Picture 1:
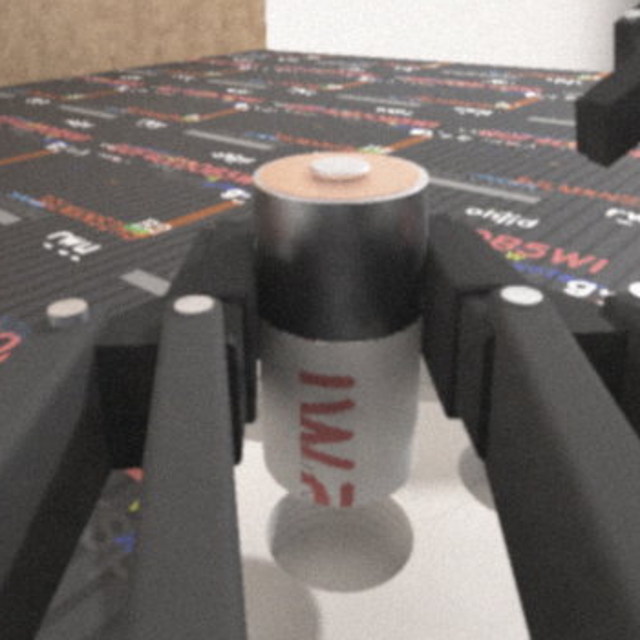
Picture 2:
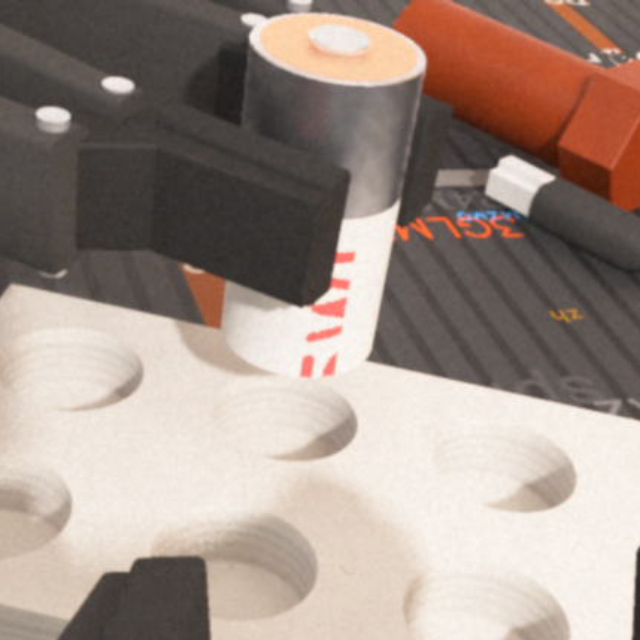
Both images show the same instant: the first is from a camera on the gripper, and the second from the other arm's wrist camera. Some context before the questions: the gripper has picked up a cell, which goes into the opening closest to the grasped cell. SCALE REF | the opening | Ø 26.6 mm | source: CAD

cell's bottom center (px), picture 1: [338, 452]
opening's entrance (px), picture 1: [338, 530]
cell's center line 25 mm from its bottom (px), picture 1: [338, 323]
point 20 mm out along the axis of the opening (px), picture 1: [338, 437]
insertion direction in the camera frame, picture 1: [0.03, 0.94, 0.33]
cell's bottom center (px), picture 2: [296, 335]
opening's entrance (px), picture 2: [285, 415]
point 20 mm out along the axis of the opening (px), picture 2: [299, 321]
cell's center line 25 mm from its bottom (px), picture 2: [316, 202]
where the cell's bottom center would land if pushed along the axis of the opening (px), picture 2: [284, 415]
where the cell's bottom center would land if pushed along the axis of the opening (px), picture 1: [338, 531]

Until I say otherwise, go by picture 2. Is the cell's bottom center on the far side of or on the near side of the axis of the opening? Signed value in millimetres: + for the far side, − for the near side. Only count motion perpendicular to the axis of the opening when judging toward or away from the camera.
0.2

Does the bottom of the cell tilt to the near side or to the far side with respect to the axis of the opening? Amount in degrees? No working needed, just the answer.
far side, 0.2 deg

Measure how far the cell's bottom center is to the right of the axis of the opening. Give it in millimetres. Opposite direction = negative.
-0.2

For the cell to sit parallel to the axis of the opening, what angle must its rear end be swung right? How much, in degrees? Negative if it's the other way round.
0.1

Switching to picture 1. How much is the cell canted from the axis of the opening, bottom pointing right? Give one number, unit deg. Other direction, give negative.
-0.3

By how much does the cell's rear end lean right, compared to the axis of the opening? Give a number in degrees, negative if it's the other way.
0.3
